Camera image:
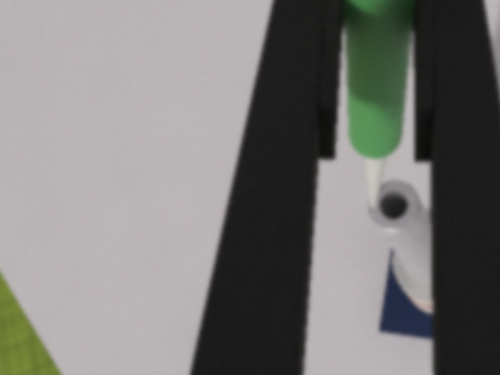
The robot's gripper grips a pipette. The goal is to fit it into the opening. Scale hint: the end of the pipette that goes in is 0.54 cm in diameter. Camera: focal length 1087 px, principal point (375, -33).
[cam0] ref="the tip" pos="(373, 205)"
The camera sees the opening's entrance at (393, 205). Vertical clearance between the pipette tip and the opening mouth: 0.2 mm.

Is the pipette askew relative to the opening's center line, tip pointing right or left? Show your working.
Tip at (373, 205)
50 mm back along its center line: (375, 122)
If it were straight, that would be at (321, 128)
The difference has a component of 53.3 px right
At about 5.85 px/mm, that's 53.3 / 5.85 = 9.1 mm
Its back end leans asin(9.1 / 50) = 10° that way, so its tip points left
So: Left
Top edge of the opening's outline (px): (393, 190)
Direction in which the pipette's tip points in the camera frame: [-0.01, 0.47, 0.88]
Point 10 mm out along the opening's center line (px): (385, 192)
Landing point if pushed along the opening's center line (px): (373, 205)
